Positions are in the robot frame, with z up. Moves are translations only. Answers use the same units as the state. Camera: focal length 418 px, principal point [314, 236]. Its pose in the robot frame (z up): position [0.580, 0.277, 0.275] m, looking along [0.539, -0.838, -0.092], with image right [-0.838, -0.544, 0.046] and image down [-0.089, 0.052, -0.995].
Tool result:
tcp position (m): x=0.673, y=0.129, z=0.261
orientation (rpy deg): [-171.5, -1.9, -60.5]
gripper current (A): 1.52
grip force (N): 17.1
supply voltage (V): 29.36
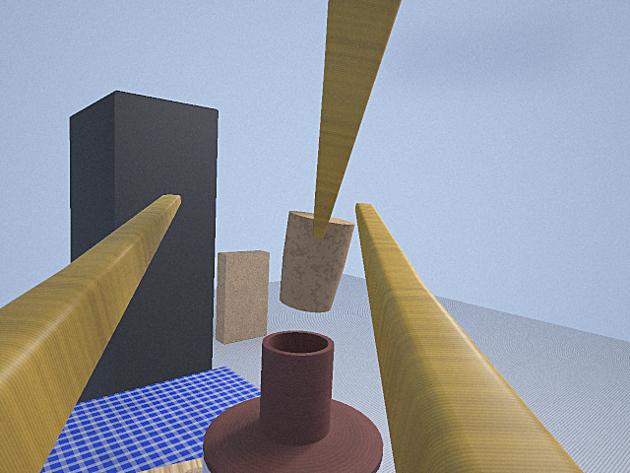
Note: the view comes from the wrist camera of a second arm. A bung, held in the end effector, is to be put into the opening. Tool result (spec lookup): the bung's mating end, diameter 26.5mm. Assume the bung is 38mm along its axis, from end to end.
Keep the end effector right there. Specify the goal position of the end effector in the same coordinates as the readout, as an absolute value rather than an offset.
x=0.673, y=0.129, z=0.261
